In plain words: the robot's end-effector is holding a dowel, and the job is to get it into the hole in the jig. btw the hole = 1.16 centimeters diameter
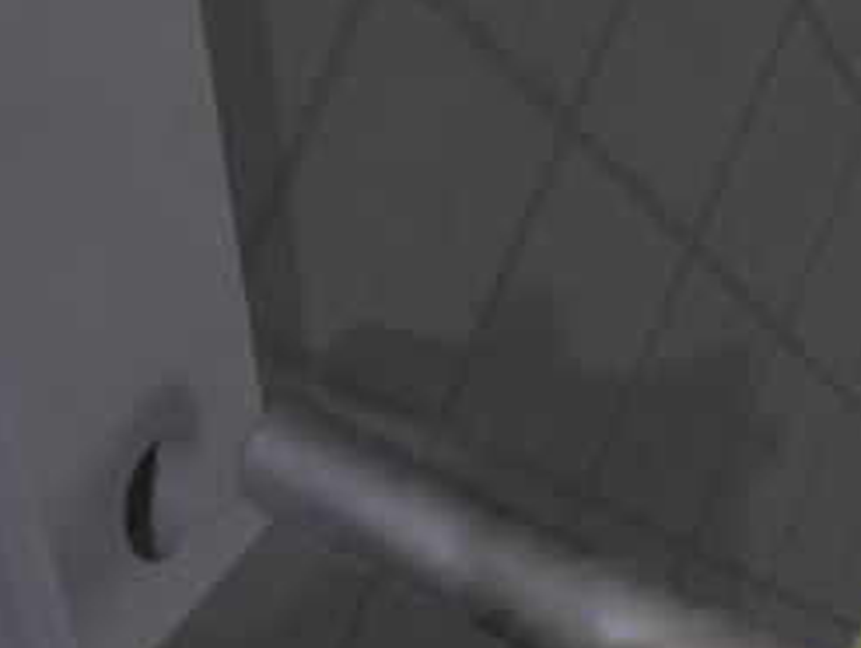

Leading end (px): (266, 446)
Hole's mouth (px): (163, 499)
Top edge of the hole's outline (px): (177, 434)
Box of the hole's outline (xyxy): [124, 434, 200, 563]
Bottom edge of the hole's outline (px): (149, 563)
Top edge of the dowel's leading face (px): (285, 407)
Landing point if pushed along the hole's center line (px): (182, 427)

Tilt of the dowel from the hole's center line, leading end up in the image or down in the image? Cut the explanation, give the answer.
Up

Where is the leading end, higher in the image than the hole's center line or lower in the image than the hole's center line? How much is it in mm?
Higher, 6.4 mm

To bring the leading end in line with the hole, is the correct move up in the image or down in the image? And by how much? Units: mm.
Down, 6.4 mm

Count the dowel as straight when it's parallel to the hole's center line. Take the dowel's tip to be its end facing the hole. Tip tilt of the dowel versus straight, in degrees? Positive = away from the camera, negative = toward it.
+4°

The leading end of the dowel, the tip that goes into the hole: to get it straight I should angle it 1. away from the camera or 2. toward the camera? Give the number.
2
